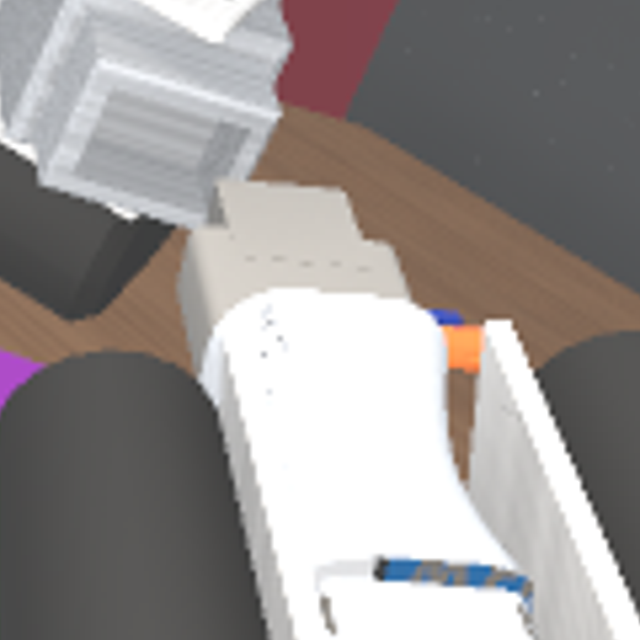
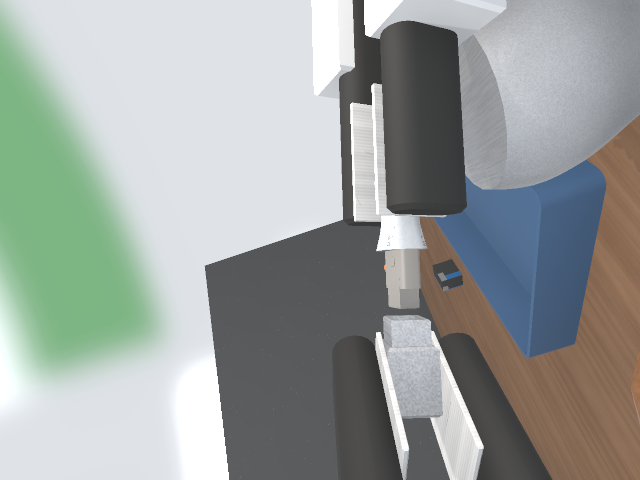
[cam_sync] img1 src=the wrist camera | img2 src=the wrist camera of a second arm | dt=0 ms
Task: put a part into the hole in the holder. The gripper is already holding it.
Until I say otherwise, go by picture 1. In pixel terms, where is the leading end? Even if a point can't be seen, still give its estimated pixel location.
[270, 219]
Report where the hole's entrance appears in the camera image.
[160, 152]
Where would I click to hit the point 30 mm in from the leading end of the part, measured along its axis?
[368, 552]
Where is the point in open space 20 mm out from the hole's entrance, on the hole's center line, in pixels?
[205, 348]
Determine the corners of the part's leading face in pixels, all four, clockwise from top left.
[217, 177], [339, 189], [322, 260], [201, 249]
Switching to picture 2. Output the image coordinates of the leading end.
[403, 307]
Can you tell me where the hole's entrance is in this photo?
[405, 317]
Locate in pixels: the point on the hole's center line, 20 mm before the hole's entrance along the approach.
[402, 243]
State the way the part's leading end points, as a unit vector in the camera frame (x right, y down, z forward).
[0.03, 1.00, -0.08]
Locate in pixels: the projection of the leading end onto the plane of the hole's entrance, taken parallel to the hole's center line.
[404, 314]
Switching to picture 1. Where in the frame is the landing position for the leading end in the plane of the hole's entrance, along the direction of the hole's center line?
[264, 201]
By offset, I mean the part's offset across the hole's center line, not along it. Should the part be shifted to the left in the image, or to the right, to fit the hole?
It should be shifted to the left.
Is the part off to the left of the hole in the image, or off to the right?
It's off to the right.
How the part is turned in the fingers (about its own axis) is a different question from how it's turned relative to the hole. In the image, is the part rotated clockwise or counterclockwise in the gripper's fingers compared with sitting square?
clockwise
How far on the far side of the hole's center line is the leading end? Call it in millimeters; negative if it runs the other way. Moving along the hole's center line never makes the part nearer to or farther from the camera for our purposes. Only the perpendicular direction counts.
+5.6
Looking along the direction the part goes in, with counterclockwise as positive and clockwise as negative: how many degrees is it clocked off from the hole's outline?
13°
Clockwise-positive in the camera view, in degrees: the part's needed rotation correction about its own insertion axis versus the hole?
13°
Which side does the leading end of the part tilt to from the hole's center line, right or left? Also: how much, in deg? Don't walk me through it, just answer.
0°
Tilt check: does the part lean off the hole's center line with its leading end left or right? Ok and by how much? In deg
0°
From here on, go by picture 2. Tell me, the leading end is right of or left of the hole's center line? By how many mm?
left, 0.4 mm
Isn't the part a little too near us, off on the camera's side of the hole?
No
